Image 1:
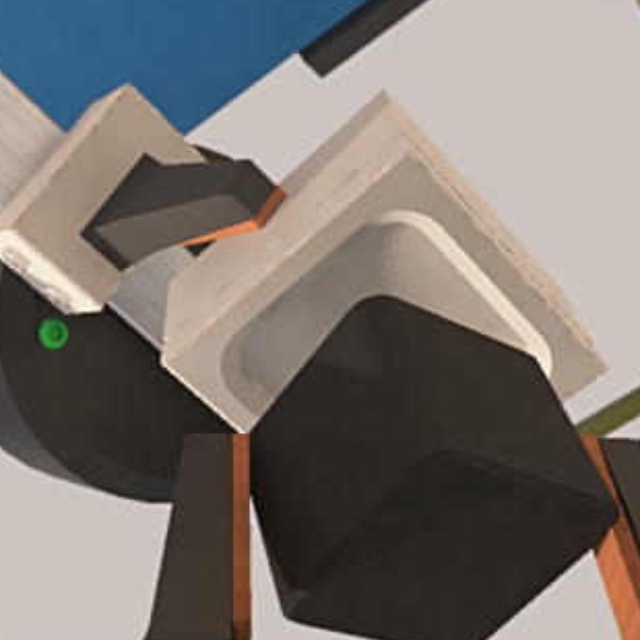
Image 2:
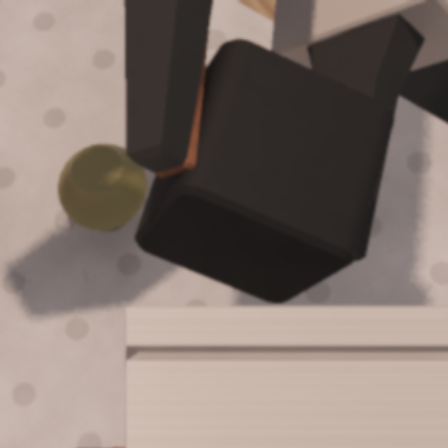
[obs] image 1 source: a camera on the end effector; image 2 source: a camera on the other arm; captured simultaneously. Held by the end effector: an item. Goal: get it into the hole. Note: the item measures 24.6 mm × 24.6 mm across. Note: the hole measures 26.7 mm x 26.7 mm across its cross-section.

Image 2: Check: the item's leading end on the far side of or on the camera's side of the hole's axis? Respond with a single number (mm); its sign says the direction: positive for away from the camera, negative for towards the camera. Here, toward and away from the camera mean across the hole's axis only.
0.5

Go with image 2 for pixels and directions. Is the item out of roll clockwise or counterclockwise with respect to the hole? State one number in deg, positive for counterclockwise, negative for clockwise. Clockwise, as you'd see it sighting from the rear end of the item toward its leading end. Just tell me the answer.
15

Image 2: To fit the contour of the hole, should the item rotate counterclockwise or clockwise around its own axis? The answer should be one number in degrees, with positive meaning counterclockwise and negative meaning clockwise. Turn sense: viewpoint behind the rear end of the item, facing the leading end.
-15

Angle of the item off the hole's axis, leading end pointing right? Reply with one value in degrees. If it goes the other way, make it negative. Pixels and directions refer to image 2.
-18

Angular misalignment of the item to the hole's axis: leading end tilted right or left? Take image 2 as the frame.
left

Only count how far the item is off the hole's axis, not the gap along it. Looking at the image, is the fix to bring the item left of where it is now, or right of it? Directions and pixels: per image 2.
The fix is to bring it right.

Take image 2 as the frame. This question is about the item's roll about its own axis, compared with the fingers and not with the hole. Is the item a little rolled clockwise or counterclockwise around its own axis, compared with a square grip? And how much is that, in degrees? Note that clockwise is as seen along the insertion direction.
32° clockwise
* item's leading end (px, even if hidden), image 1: (387, 405)
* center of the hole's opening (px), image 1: (386, 368)
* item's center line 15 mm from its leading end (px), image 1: (432, 516)
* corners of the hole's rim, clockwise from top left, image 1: (222, 365), (402, 213), (548, 370), (373, 501)
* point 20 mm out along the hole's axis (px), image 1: (409, 464)
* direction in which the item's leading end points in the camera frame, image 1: [-0.21, -0.71, 0.67]
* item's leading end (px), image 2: (235, 254)
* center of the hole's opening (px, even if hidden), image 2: (268, 354)
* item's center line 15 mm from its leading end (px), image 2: (267, 154)
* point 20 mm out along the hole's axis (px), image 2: (263, 210)
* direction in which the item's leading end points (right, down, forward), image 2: [-0.30, 0.94, -0.16]
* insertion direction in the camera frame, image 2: [0.00, 0.98, -0.20]
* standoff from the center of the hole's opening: 14.2 mm
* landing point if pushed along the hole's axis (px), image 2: (238, 357)
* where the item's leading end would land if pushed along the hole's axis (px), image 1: (373, 341)
